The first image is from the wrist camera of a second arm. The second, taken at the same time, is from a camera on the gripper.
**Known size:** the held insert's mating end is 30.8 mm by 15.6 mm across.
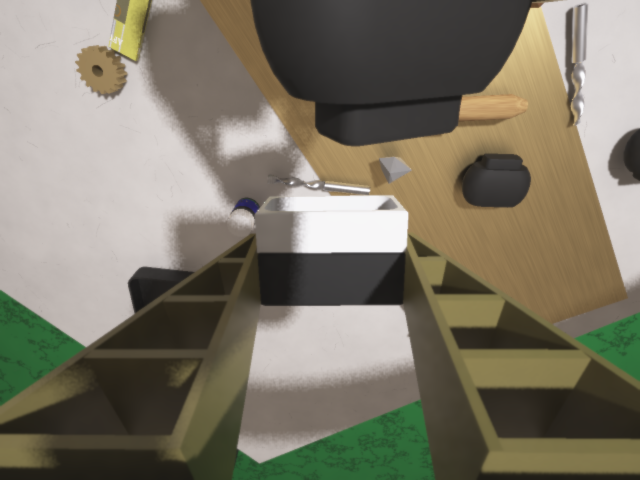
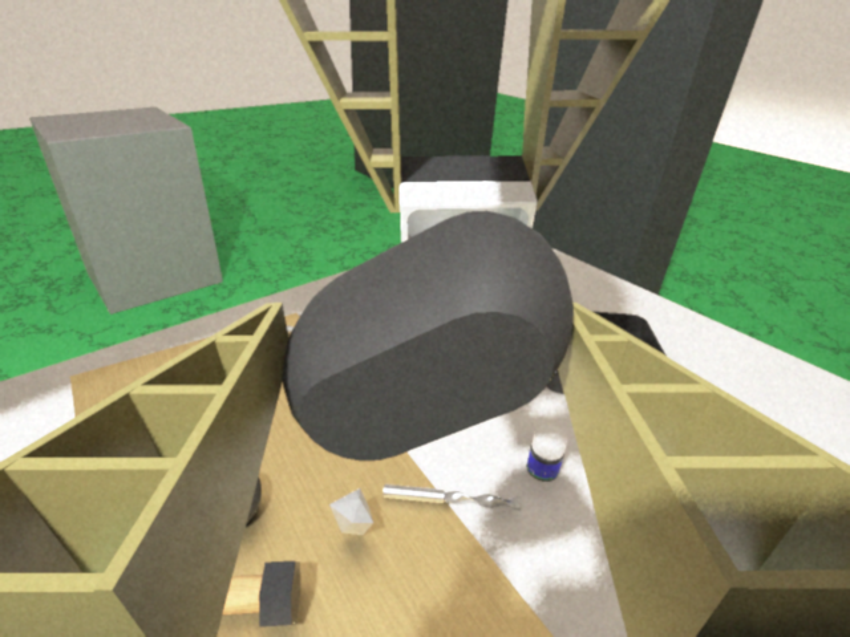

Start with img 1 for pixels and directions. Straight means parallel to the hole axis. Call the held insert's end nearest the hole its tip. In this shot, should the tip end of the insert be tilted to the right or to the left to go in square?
It should be tilted to the right.
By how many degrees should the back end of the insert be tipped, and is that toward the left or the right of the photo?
2.7°, toward the left.
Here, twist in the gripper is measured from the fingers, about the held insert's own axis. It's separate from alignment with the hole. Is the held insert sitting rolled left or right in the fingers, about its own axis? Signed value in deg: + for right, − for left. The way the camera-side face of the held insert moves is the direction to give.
29.9
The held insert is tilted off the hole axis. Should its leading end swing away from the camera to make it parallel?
no
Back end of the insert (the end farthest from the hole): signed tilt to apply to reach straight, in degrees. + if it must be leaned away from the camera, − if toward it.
12.2°
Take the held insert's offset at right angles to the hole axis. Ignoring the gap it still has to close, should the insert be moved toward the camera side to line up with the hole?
No
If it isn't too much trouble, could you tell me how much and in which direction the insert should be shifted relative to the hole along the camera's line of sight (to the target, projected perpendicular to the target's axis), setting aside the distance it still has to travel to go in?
3.7 mm away from the camera
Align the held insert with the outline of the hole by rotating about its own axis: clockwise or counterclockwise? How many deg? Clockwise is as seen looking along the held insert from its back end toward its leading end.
29.9° clockwise
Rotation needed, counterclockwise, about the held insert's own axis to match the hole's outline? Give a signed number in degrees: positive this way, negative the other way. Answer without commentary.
-29.9
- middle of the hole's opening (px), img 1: (330, 203)
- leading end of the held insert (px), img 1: (386, 131)
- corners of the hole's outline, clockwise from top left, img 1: (272, 197), (389, 196), (400, 209), (261, 211)
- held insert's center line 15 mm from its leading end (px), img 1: (393, 57)
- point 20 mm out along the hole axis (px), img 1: (330, 119)
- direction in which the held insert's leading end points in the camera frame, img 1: [-0.01, 0.87, 0.50]
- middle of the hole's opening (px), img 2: (466, 234)
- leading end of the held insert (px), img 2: (421, 265)
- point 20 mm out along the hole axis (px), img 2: (474, 286)
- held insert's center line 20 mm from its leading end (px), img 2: (421, 313)
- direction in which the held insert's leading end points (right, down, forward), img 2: [-0.01, -0.58, 0.82]
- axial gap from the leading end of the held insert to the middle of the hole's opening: 17.3 mm
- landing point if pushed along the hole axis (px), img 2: (419, 221)
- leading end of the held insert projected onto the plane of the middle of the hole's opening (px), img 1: (383, 206)
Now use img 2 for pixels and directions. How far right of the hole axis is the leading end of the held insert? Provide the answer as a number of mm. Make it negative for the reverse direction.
-12.0
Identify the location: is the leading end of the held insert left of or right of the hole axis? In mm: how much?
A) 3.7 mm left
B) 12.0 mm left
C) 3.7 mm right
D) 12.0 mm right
B
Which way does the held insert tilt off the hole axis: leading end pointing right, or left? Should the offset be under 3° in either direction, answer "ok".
ok
